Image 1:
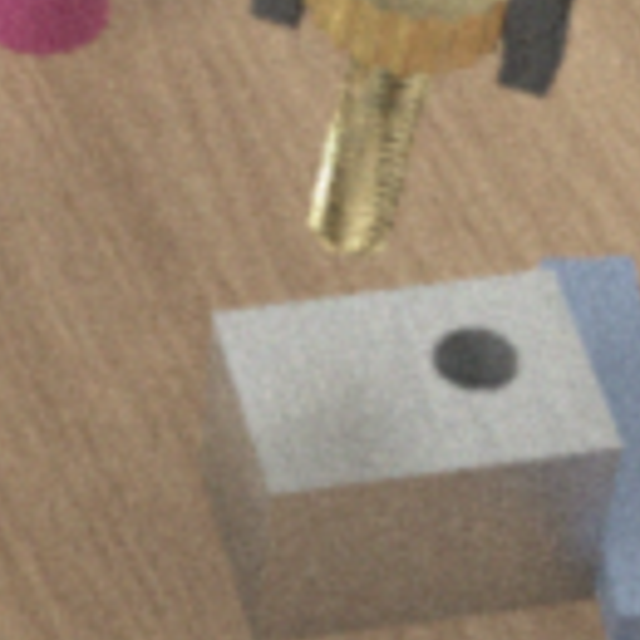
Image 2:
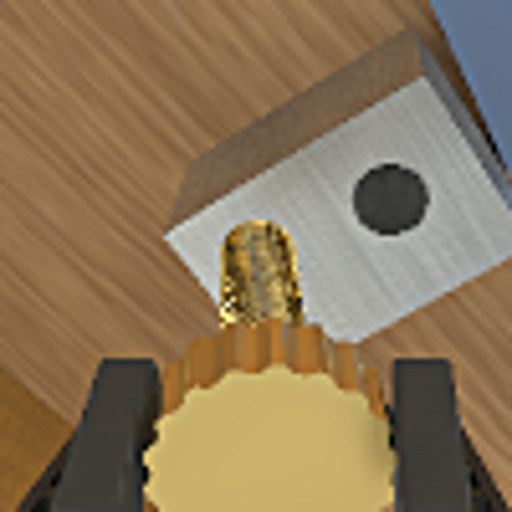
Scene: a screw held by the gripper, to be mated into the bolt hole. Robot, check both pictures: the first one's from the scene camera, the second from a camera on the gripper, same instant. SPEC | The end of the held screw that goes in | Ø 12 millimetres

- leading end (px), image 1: (349, 229)
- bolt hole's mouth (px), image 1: (476, 359)
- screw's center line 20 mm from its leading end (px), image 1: (372, 136)
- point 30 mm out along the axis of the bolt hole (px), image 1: (497, 219)
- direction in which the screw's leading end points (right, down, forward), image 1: [-0.05, 0.66, 0.75]
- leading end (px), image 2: (258, 253)
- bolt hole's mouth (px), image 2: (390, 200)
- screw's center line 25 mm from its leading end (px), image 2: (262, 331)
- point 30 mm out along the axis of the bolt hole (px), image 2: (397, 278)
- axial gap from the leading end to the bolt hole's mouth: 20 mm
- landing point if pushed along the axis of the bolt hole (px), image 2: (266, 203)
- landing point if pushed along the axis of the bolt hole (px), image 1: (338, 321)
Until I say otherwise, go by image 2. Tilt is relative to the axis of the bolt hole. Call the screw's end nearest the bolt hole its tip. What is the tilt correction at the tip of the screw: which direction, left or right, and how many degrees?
Right, 5.1°
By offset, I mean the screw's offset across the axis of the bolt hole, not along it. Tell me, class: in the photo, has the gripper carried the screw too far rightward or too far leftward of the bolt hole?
It has carried it too far leftward.
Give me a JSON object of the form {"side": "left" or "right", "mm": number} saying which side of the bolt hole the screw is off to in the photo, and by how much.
{"side": "left", "mm": 21}
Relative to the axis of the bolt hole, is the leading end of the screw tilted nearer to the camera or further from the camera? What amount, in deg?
0.1 degrees nearer
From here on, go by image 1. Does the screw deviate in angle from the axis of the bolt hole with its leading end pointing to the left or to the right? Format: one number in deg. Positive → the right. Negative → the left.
-4.9
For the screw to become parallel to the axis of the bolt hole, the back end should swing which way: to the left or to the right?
left
